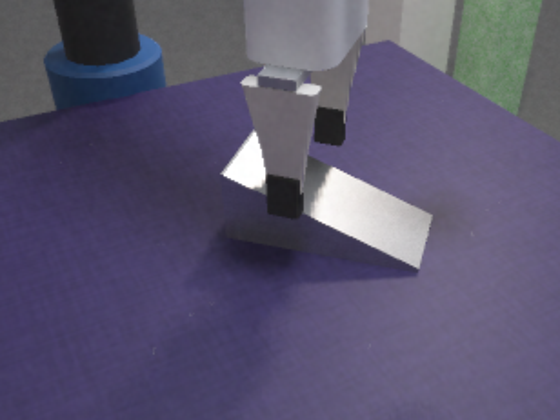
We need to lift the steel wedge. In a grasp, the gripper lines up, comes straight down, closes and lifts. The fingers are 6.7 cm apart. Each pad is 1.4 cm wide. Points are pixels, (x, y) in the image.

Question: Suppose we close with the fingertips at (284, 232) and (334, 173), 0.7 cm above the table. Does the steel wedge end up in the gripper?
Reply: No.
